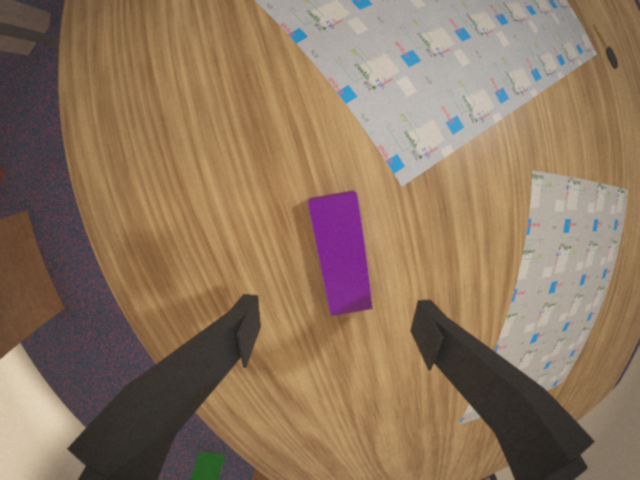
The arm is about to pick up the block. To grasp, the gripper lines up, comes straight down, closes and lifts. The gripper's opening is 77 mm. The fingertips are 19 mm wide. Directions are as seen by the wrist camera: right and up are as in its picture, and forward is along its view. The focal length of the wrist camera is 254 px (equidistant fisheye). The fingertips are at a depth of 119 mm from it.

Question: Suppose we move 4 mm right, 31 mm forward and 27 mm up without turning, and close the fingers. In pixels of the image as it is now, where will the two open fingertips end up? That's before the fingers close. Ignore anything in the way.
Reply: (277, 253) and (403, 257)

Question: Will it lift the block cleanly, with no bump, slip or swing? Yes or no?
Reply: Yes

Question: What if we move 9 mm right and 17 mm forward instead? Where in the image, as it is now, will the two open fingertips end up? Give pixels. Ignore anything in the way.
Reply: (282, 303) and (417, 306)
